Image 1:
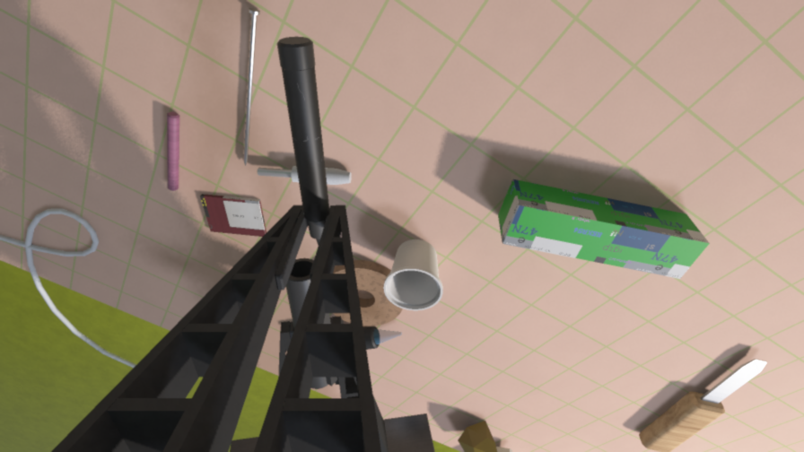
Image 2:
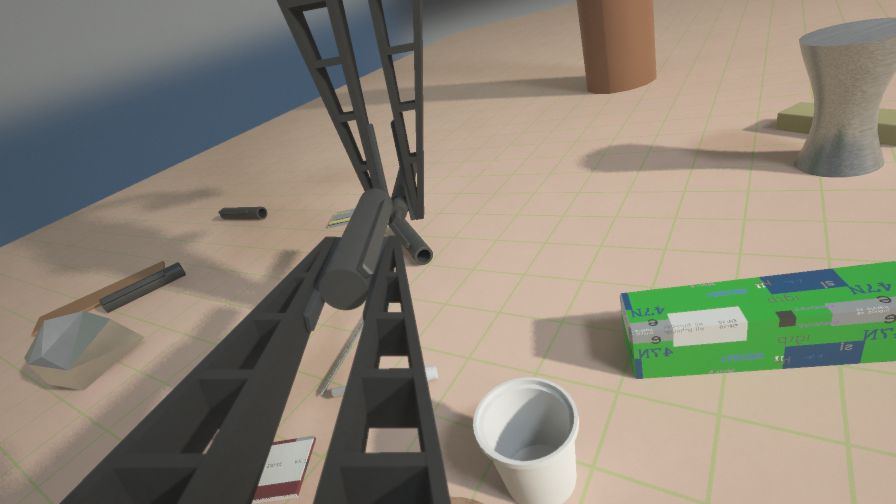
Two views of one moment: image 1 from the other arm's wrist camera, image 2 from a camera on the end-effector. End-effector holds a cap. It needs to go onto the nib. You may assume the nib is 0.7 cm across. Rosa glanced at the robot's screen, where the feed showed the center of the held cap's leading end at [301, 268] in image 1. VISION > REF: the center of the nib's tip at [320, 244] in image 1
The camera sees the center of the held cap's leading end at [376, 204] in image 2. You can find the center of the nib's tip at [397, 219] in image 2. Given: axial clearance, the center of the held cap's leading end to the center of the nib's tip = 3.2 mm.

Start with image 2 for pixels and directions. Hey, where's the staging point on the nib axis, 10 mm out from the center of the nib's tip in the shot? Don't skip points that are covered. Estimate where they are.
[394, 232]

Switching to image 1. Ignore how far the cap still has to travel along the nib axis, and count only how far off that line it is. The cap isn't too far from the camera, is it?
No, it isn't.

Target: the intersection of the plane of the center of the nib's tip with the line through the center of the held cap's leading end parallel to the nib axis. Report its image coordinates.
[300, 261]

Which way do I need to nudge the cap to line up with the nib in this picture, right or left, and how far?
Right, 7.4 mm

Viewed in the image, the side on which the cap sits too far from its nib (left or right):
Left

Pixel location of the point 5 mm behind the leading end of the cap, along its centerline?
[303, 280]

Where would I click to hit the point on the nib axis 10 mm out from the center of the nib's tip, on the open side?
[323, 266]

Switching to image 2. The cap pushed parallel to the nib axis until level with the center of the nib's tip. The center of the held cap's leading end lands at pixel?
[377, 200]

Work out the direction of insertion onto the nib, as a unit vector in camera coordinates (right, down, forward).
[0.01, -0.50, 0.86]

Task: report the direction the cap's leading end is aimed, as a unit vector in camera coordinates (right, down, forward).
[0.01, -0.46, 0.89]
